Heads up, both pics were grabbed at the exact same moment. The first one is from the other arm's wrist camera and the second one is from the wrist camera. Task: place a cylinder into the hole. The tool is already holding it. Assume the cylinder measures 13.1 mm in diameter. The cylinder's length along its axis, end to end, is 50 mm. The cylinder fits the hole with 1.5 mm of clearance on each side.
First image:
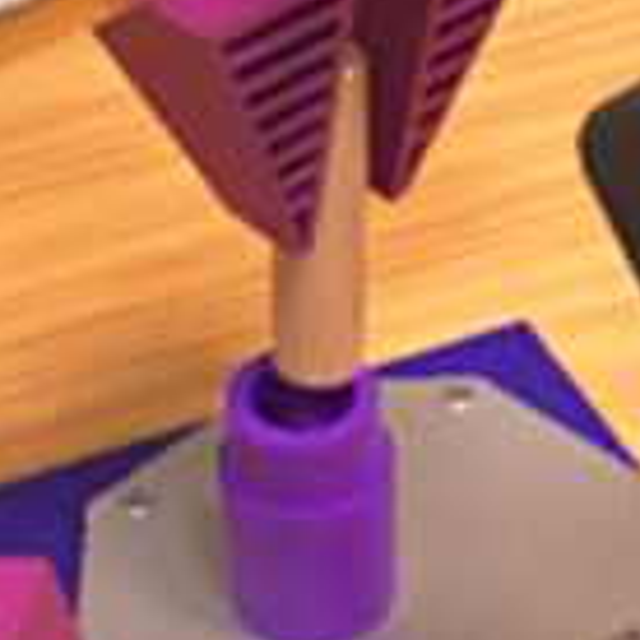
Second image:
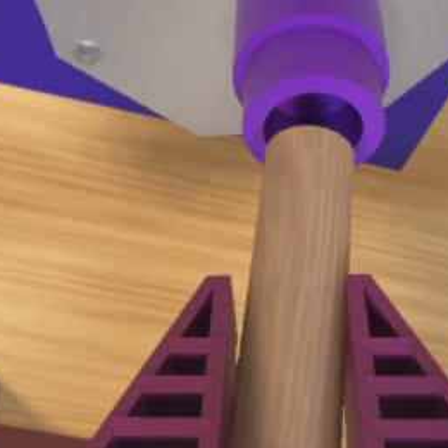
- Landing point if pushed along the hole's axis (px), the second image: x=308, y=115
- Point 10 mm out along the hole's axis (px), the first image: x=299, y=343
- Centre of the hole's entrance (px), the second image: x=312, y=130
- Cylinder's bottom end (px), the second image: x=310, y=151
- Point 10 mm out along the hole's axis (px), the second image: x=315, y=176
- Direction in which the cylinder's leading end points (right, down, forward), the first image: [-0.07, 0.83, 0.55]
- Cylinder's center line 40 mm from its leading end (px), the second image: x=287, y=408
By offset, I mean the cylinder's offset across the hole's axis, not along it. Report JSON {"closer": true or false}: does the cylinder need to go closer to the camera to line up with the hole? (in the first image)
{"closer": false}
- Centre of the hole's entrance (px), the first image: x=302, y=394
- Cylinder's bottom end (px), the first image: x=319, y=363
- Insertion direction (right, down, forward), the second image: [0.04, -0.74, 0.67]
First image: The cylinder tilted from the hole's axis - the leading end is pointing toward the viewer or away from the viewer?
Toward
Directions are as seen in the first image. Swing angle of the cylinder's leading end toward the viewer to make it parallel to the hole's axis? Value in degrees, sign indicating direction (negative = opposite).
-6
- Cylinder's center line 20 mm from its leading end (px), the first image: x=318, y=245
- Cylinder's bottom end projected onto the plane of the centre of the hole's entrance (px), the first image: x=321, y=403
